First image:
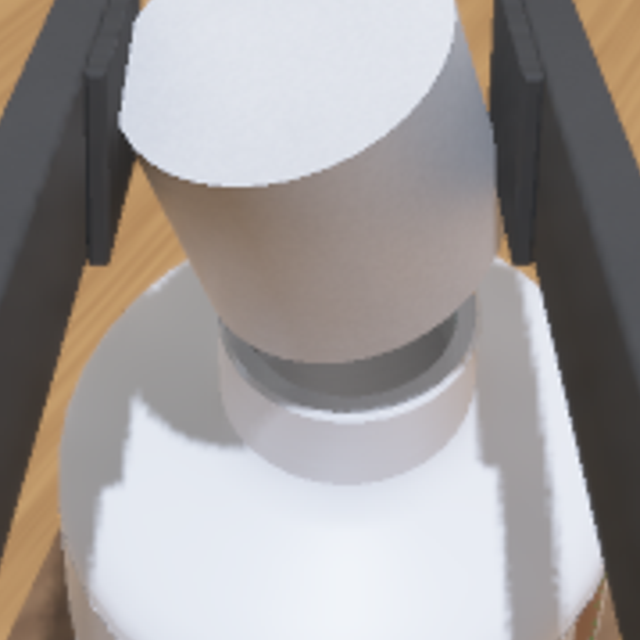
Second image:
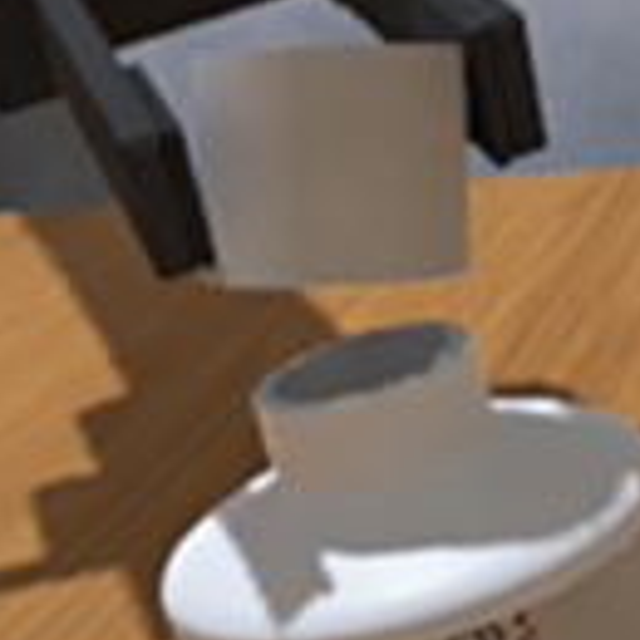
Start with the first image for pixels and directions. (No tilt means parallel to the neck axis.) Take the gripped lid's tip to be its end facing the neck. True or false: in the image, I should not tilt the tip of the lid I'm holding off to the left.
False

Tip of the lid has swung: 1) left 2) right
2

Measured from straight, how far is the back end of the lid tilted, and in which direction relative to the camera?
7°, toward the camera

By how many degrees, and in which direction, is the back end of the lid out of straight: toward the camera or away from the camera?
7°, toward the camera

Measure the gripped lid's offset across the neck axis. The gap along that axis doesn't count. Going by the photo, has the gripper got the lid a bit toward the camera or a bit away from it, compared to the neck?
A bit away from the camera, 1.1 mm.

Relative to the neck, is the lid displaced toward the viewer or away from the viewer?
Away from the viewer

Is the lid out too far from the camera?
Yes
